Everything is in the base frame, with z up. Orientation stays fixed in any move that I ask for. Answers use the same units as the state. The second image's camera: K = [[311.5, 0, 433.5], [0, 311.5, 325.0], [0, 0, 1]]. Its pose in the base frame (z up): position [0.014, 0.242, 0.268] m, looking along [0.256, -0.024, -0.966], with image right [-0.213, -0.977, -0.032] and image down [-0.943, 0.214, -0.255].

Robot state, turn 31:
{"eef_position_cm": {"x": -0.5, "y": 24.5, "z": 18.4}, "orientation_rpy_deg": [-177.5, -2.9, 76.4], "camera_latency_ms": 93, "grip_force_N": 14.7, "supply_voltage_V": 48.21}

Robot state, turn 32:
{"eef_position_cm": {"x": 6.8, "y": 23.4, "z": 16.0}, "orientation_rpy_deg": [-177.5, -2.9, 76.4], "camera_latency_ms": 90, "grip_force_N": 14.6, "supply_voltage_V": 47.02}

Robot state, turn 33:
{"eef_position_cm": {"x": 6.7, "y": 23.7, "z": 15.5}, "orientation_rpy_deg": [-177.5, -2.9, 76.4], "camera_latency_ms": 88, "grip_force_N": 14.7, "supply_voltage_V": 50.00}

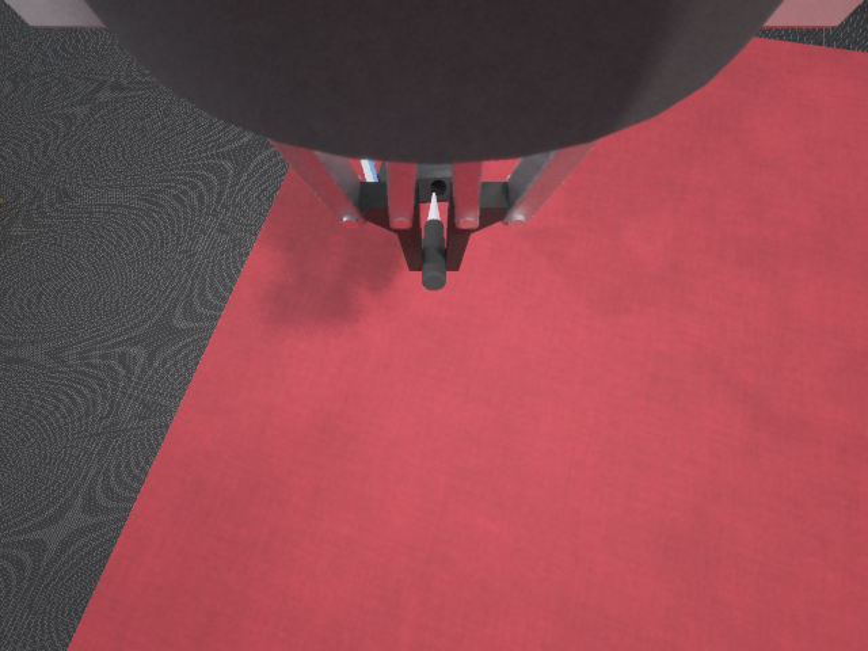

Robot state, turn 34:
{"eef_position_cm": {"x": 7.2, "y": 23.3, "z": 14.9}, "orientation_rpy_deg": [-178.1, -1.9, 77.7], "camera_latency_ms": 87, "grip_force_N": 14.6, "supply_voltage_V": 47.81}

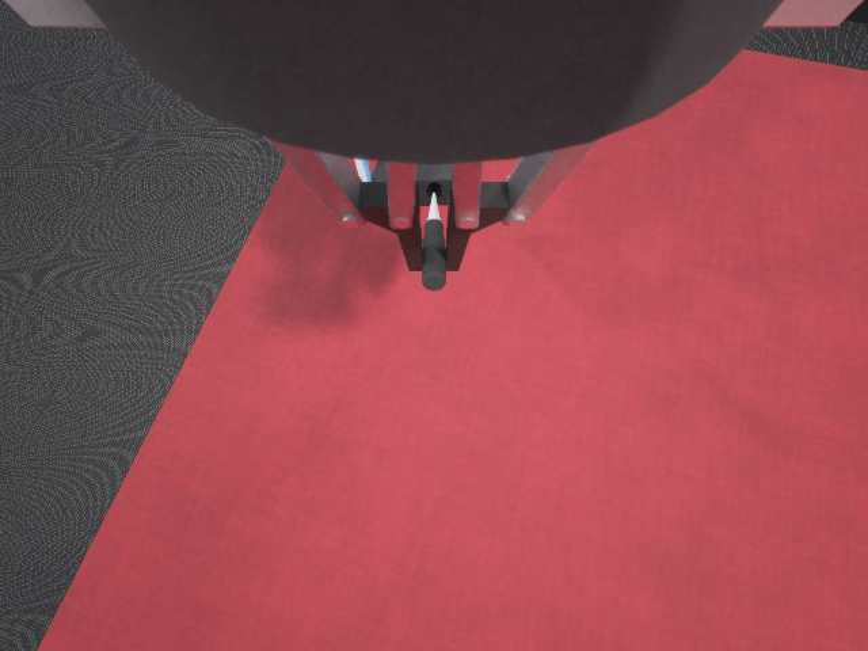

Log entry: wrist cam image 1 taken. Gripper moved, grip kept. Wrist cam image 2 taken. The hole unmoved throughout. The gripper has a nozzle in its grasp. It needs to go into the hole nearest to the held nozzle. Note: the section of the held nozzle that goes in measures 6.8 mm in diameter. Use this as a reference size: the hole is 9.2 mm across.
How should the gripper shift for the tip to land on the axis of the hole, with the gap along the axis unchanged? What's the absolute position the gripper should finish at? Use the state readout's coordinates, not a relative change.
{"x": 7.2, "y": 23.3, "z": 14.9}
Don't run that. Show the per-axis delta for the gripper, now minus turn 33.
{"x": 0.5, "y": -0.4, "z": -0.6}
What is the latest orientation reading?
[-178.1, -1.9, 77.7]
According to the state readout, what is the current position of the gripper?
{"x": 7.2, "y": 23.3, "z": 14.9}
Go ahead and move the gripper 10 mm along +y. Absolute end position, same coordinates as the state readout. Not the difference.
{"x": 7.2, "y": 24.3, "z": 14.9}
